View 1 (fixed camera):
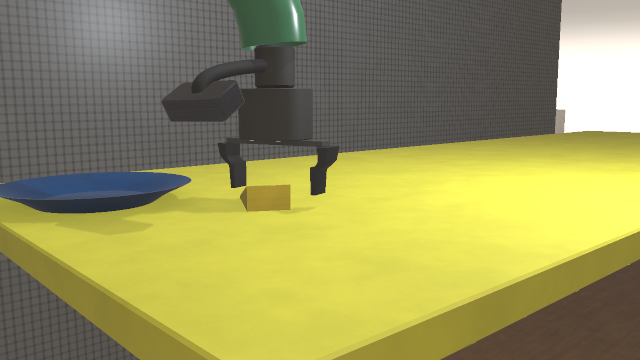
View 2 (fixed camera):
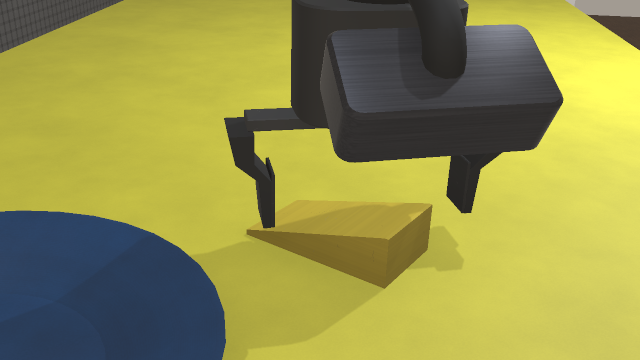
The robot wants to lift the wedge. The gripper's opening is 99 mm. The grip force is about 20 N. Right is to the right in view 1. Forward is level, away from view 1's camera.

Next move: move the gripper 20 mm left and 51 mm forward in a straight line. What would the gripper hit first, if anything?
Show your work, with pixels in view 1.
Path of the gripper's tip: (276, 190) to (263, 183)
Height above the table: 16 mm to 16 mm
Nothing is in the way.
Answer: Nothing
